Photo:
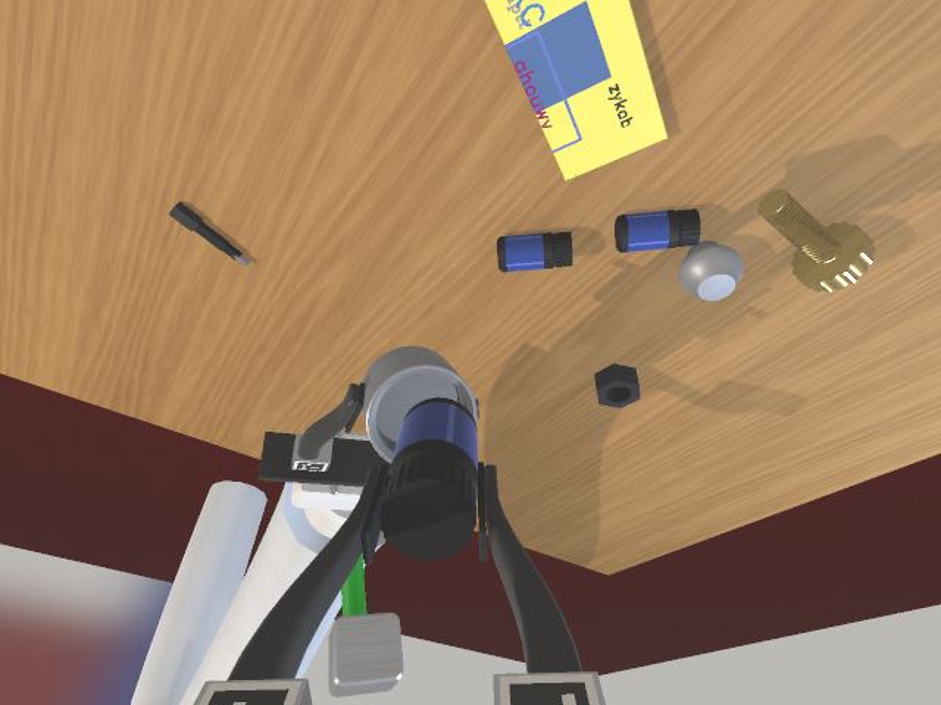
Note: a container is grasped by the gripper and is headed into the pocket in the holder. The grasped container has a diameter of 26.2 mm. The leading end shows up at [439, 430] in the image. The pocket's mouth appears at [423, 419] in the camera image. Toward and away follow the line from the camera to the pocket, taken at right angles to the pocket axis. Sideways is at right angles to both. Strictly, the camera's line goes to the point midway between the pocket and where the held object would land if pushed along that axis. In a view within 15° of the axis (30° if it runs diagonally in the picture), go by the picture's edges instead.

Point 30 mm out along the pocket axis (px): [442, 454]
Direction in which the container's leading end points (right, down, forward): [0.01, -0.31, 0.95]
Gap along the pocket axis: 4.1 mm
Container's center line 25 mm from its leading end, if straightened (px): [457, 460]
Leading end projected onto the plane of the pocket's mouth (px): [437, 425]
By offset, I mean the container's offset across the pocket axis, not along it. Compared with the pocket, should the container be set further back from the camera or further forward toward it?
Further forward
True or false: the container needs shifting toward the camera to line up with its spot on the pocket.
True
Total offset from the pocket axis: 5.8 mm
